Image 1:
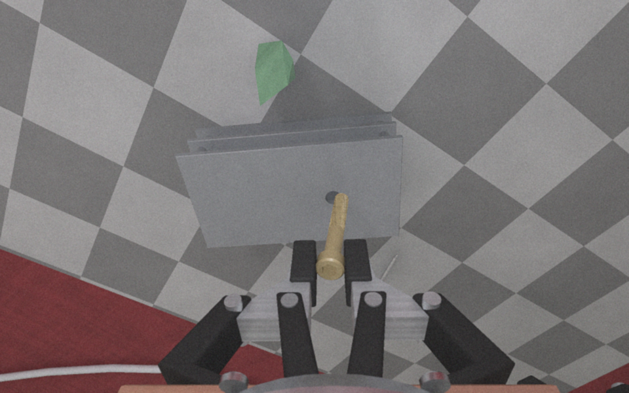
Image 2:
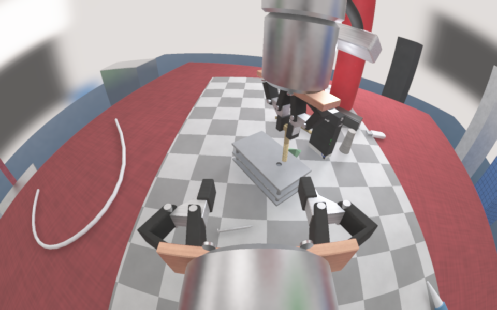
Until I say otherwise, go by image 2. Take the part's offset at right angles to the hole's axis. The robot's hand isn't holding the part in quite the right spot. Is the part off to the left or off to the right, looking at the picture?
It's off to the right.
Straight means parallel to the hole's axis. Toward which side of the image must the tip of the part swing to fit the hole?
Left
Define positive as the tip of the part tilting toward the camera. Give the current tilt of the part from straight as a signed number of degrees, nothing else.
7.1
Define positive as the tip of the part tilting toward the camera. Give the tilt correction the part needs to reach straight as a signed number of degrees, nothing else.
-7.1
